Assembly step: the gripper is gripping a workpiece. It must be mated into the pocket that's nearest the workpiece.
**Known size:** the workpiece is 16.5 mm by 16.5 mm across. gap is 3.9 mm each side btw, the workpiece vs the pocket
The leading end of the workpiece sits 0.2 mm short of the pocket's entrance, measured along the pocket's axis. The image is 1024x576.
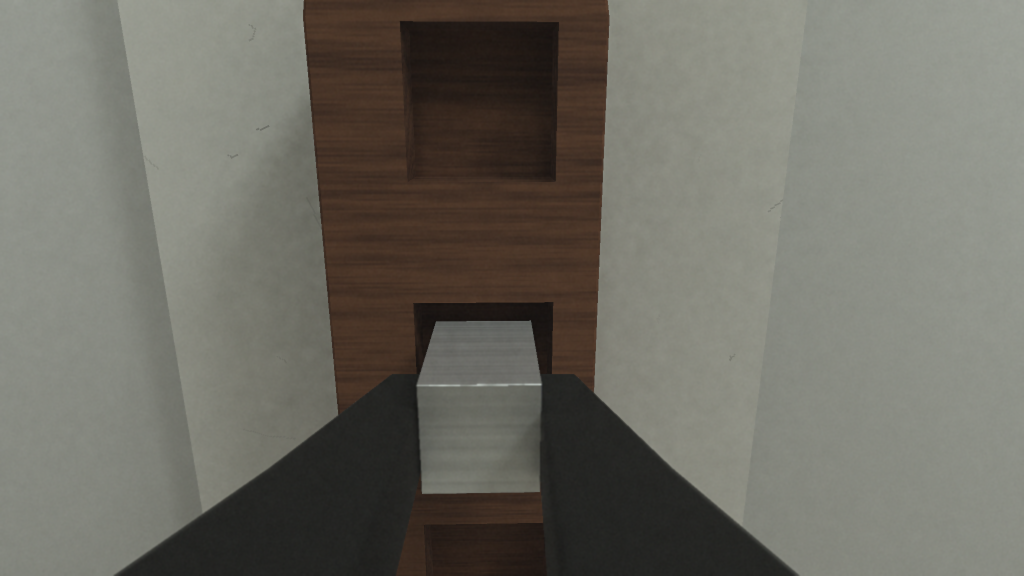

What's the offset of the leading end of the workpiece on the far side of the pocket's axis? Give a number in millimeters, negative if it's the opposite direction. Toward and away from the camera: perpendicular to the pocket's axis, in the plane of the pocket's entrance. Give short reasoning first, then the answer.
Leading end at (484, 364), pocket at (484, 367)
Gap along the axis ≈ 0.2 mm
Pushed straight in, it lands at (484, 364)
Its miss has a component of 3.0 px toward the camera
Scale that way ≈ 5.2 px/mm
Offset = 3.0 / 5.2 = 0.6 mm
Answer: -0.6
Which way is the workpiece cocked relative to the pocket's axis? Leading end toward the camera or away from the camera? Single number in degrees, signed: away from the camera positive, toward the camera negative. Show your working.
Leading end at (484, 364)
20 mm back along its center line: (481, 419)
If it were straight, that would be at (481, 419)
The difference has a component of 0.0 px away from the camera
At about 6.21 px/mm, that's 0.0 / 6.21 = 0.0 mm
Its back end leans asin(0.0 / 20) = 0° that way
Answer: 0
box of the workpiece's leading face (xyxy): [436, 320, 530, 407]
